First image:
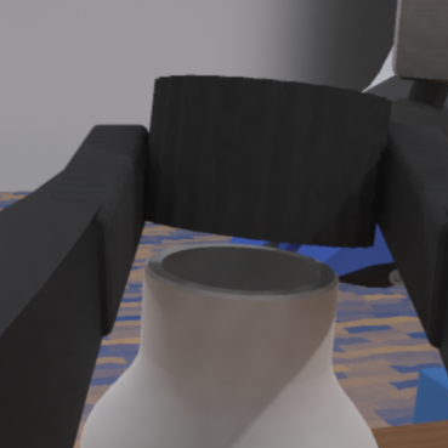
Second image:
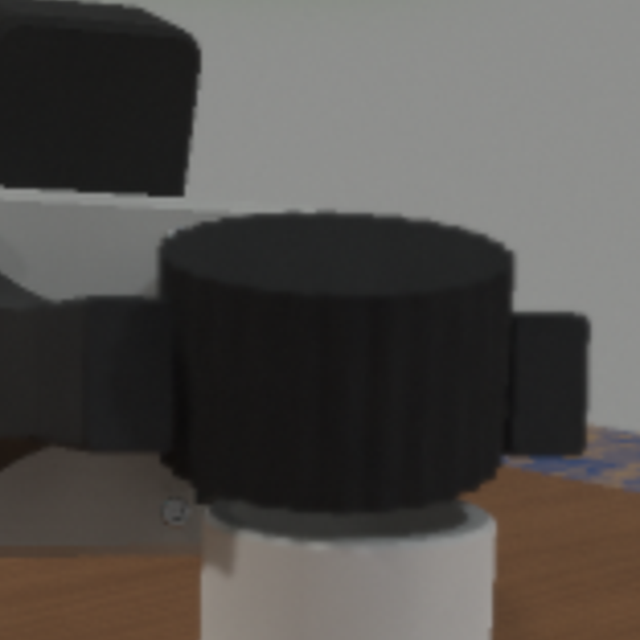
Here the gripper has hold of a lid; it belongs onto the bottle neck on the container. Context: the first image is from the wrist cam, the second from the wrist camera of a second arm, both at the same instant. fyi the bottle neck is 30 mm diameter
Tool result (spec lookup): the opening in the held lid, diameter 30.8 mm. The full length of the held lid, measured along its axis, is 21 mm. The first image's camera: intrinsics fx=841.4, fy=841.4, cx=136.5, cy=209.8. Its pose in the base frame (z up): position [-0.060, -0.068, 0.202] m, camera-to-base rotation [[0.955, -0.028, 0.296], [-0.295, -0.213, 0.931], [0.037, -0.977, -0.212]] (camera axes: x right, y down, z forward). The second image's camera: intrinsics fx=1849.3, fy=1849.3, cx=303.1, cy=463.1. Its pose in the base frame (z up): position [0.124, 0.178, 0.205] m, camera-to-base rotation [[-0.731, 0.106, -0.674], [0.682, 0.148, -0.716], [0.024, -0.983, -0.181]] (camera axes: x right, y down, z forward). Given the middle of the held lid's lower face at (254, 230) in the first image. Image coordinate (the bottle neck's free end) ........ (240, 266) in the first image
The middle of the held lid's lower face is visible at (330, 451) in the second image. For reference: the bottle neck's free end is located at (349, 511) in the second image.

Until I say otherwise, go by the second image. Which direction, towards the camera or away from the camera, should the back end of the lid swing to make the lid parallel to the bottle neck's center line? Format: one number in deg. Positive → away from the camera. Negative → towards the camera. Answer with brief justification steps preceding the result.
If it were straight, the lid would be seen about 80° from end-on
It's seen about 70° from end-on
Its back end leans 80 - 70 = 10° towards the camera, so its bottom points away from the camera
Answer: +10
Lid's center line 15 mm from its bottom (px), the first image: (266, 132)
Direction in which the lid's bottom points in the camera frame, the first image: [-0.11, 0.99, 0.06]
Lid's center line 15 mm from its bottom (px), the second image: (334, 309)
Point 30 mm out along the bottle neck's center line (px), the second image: (357, 217)
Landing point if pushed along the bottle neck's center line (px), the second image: (328, 510)
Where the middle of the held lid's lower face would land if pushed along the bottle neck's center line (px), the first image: (252, 269)
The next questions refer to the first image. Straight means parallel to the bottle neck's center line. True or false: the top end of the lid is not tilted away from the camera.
False
